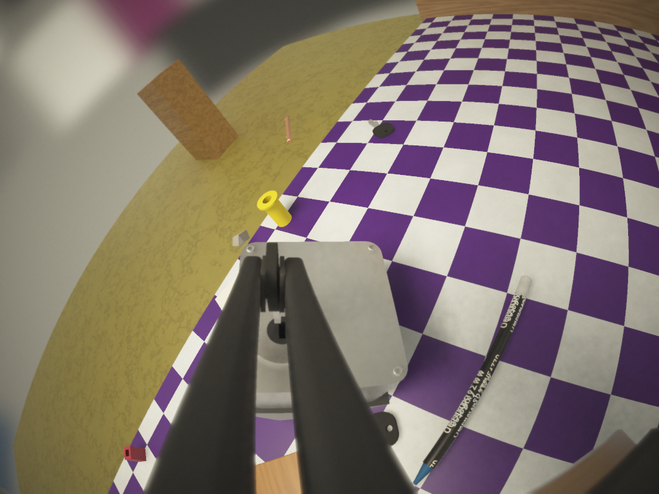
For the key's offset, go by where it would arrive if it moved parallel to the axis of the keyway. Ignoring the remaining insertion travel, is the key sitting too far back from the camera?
Yes.
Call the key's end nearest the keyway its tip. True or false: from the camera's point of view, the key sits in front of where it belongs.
False
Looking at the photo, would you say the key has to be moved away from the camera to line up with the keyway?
No
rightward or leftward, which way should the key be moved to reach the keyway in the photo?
rightward
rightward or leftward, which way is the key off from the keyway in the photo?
leftward
